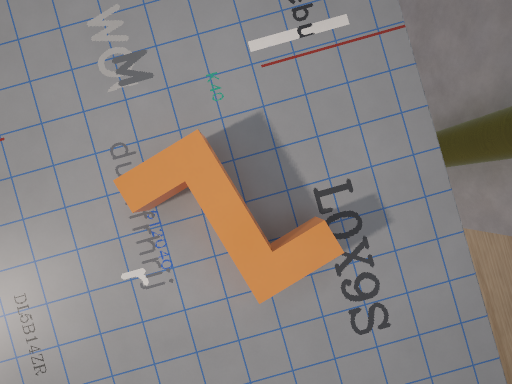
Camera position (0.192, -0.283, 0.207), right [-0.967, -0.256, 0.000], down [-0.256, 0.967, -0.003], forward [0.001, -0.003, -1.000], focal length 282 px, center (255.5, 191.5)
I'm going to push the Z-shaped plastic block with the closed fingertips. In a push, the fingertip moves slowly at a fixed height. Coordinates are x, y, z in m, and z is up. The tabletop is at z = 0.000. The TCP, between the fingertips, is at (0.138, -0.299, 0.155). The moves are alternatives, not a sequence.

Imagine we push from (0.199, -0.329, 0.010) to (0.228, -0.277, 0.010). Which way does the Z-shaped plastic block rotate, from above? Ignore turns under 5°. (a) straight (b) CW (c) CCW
c

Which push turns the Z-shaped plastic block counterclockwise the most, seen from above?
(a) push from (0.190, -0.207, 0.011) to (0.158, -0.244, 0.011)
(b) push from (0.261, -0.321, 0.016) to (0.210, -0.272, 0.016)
(a)

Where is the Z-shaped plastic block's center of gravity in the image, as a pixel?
(230, 214)
